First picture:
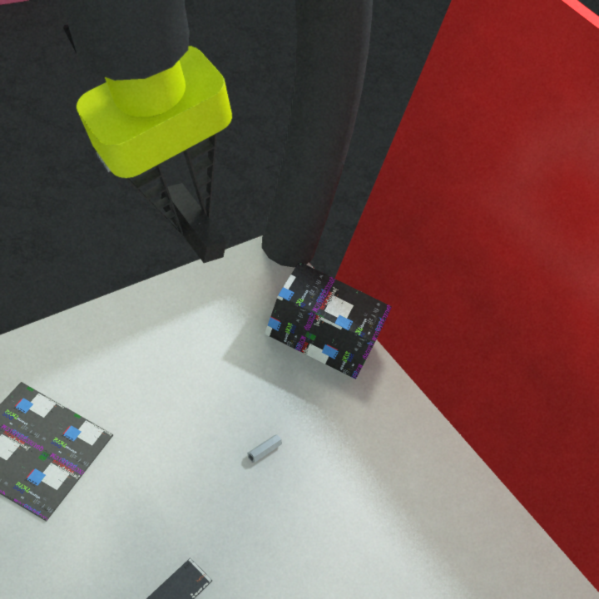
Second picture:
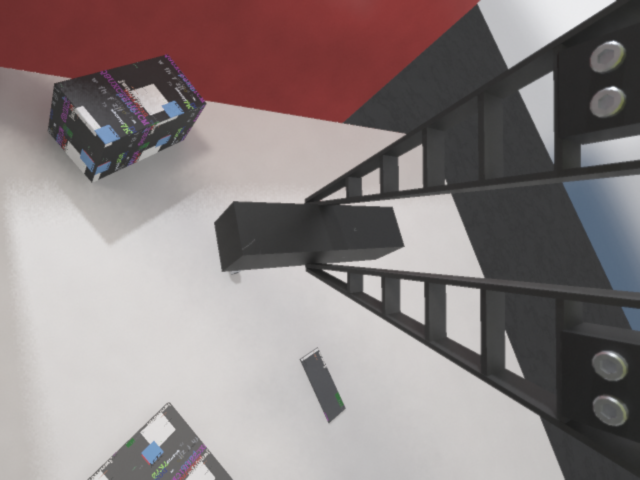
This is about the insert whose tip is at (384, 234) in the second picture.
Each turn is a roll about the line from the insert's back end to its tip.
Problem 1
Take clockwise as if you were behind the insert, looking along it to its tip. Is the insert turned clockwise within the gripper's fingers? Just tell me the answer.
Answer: No

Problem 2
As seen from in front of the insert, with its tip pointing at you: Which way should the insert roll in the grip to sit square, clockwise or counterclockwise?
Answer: Counterclockwise

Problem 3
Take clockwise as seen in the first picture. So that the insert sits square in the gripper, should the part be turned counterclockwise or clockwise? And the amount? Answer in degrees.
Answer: Counterclockwise, 21°

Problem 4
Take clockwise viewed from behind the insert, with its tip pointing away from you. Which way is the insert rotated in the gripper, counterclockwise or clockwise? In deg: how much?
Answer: Counterclockwise, 21°
